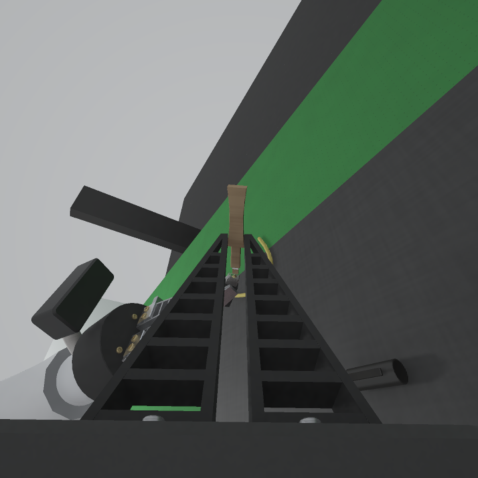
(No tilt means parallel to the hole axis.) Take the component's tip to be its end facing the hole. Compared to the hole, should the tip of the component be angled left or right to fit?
Left.
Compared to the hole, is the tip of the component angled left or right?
Right.
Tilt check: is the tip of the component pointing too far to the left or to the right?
right
